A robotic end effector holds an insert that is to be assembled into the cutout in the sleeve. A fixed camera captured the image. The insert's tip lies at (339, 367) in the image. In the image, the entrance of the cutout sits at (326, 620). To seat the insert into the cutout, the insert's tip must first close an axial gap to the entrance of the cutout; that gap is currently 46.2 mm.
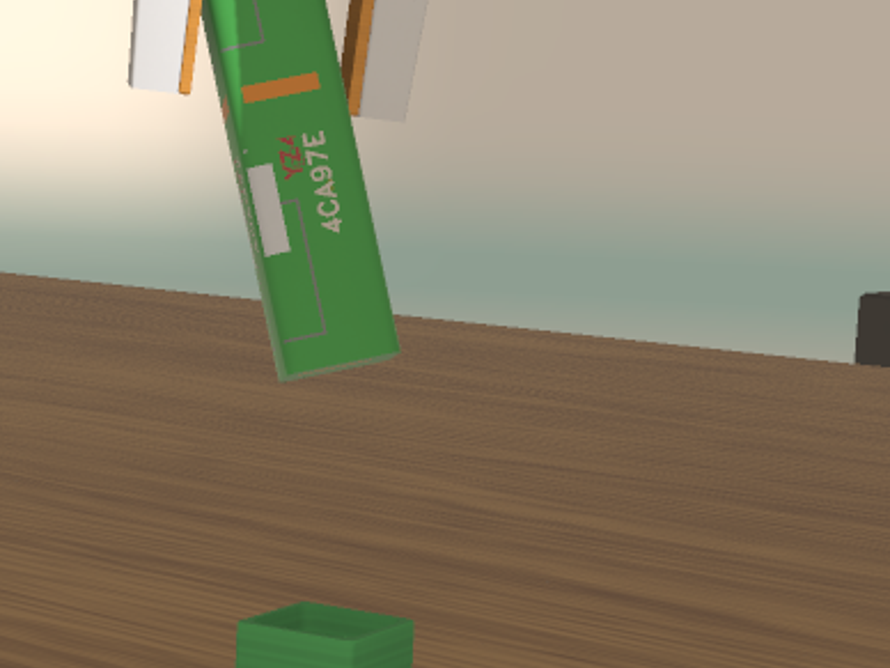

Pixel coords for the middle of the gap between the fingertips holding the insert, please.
(264, 101)

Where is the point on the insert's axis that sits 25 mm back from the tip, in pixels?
(310, 230)

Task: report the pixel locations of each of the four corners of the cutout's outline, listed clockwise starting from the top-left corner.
(246, 621), (306, 602), (405, 619), (348, 639)

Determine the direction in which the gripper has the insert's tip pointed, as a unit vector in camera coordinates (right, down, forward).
[0.21, 0.98, -0.03]

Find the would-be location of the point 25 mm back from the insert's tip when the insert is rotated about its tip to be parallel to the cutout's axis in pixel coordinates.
(345, 227)

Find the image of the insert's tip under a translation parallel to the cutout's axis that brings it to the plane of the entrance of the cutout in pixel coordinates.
(327, 620)

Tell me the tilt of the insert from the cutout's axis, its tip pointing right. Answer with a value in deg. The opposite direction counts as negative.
15

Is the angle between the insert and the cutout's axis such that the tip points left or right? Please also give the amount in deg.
15° right

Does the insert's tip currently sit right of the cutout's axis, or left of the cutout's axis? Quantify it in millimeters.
0.1 mm right

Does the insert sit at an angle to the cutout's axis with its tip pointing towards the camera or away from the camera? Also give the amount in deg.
9° towards
